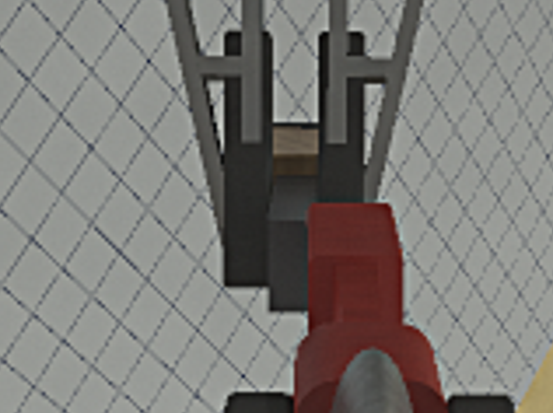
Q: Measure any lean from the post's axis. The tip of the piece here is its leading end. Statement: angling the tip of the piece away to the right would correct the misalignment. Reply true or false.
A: true
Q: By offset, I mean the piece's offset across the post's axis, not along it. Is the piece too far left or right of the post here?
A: right
